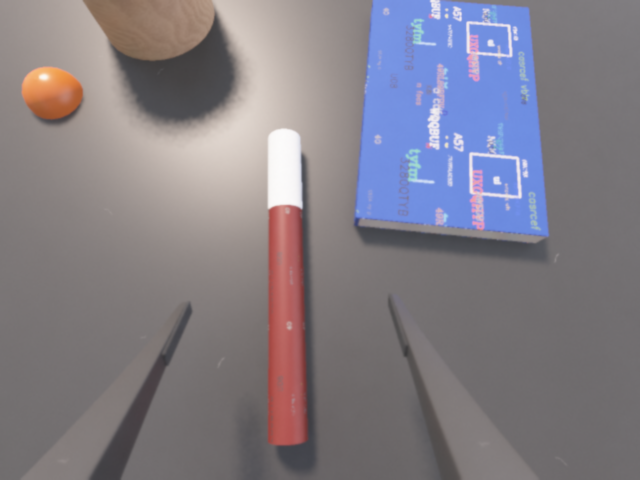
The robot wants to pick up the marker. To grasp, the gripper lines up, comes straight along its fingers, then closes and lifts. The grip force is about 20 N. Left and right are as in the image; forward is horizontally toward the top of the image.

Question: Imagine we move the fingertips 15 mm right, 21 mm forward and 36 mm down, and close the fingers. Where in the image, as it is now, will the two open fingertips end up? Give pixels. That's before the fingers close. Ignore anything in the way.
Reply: (255, 270) and (404, 265)

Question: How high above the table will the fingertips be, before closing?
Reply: 6 mm

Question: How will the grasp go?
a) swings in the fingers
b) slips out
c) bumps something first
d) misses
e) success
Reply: e
